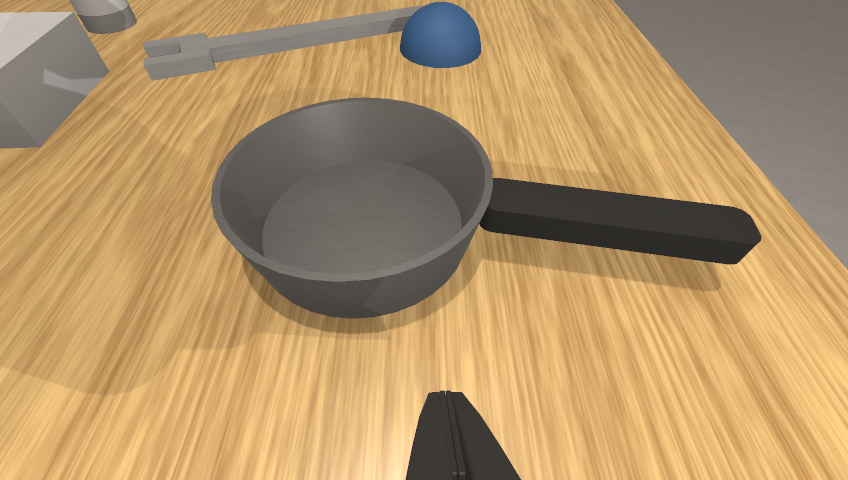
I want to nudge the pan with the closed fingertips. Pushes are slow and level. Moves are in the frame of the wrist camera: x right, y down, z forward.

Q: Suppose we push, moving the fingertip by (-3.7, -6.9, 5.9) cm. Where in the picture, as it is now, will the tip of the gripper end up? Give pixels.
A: (360, 202)

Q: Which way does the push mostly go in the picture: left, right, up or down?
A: up

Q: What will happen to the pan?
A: It slides, and turns clockwise by about 15° (seen from above).
